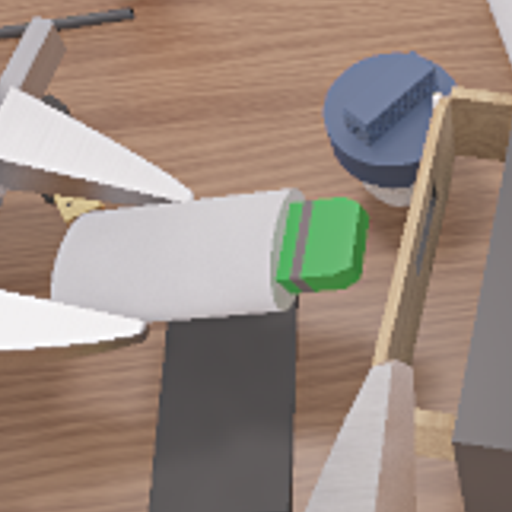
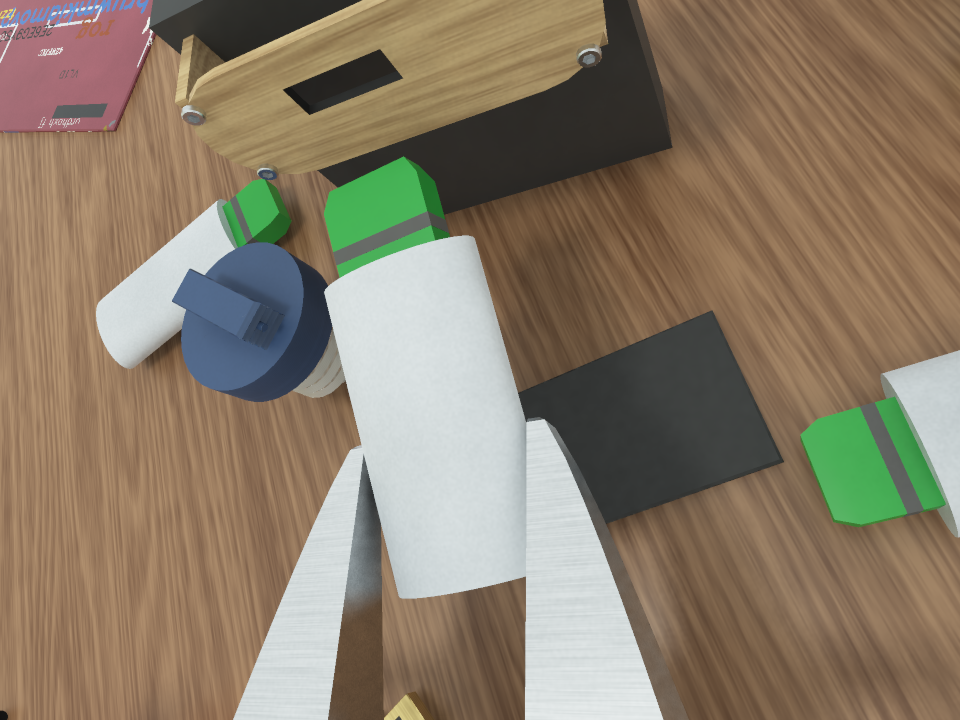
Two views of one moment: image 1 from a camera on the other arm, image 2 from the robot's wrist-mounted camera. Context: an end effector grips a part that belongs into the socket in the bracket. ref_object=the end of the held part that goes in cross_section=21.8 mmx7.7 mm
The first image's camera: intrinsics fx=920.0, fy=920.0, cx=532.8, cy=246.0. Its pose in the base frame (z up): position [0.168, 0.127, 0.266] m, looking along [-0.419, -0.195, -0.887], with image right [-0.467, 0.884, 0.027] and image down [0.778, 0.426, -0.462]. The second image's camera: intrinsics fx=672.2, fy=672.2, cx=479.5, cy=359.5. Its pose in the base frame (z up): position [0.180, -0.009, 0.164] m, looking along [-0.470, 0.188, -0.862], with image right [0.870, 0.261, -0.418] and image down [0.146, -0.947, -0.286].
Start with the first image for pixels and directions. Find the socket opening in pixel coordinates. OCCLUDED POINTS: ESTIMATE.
(416, 227)
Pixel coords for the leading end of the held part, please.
(360, 241)
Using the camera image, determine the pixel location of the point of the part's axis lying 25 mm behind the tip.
(267, 250)
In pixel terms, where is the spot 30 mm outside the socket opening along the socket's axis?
(290, 209)
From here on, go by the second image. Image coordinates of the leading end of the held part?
(374, 178)
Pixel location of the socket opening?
(342, 84)
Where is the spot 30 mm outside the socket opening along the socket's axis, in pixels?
(338, 219)
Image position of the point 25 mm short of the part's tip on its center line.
(405, 297)
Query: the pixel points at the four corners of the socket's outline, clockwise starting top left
(282, 89), (380, 48), (403, 78), (309, 115)
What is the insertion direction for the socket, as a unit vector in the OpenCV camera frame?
[-0.05, -0.94, 0.33]
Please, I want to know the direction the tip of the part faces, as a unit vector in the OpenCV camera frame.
[-0.26, -0.96, 0.13]
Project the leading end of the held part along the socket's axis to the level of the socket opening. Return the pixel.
(374, 118)
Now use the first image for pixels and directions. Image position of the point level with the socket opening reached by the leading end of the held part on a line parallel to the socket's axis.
(420, 249)
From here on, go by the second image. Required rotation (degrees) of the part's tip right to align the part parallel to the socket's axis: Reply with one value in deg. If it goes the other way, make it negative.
15
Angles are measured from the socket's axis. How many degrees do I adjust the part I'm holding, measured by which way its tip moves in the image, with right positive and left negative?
15°
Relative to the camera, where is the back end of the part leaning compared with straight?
Away from the camera
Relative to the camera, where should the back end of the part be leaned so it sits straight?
Toward the camera
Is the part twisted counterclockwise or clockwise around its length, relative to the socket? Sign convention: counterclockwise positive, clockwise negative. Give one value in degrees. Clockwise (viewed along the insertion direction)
1
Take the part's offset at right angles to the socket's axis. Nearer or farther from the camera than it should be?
farther
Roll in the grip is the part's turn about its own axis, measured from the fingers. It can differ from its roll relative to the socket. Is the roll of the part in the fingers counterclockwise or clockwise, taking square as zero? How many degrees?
1° clockwise
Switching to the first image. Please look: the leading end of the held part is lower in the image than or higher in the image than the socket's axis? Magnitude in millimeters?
5.1 mm lower
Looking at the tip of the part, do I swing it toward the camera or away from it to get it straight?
Away
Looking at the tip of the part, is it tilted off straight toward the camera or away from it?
Toward
